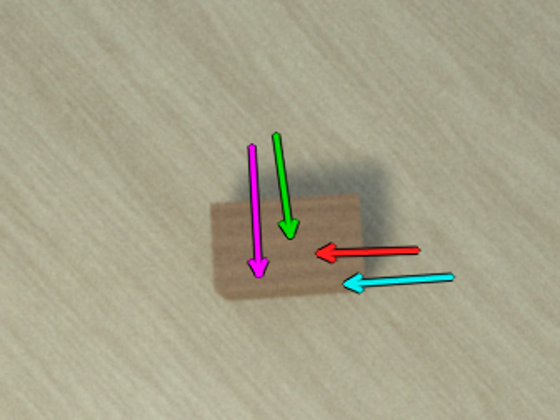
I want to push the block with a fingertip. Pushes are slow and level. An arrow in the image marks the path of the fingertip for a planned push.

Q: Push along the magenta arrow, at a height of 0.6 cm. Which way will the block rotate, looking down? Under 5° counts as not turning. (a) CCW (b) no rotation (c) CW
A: a
